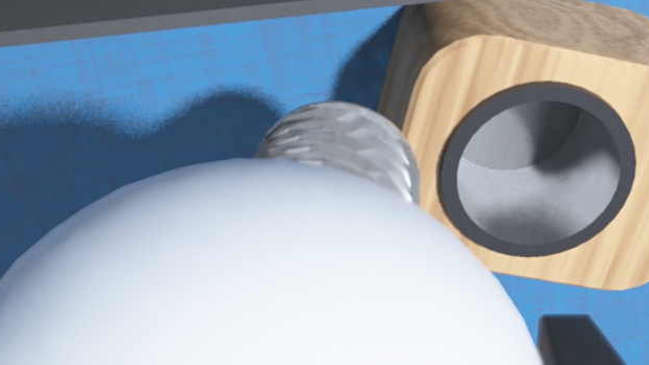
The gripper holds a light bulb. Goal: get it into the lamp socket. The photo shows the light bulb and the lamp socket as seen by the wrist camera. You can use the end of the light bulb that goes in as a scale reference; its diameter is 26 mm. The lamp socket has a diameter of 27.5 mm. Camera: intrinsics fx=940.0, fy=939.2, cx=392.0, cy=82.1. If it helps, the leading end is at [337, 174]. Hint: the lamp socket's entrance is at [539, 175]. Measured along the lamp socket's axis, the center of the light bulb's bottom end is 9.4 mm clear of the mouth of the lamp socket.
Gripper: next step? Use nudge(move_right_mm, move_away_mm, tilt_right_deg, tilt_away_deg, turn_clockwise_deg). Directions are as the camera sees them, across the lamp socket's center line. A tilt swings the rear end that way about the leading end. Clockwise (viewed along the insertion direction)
nudge(31.2, 13.8, 8, 4, 0)
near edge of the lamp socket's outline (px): [526, 103]
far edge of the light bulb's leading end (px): [354, 240]
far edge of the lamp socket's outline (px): [550, 242]
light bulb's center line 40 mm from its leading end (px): [289, 338]
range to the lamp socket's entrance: 15.9 cm
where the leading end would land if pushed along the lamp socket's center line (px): [336, 145]
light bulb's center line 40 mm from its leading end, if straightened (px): [341, 349]
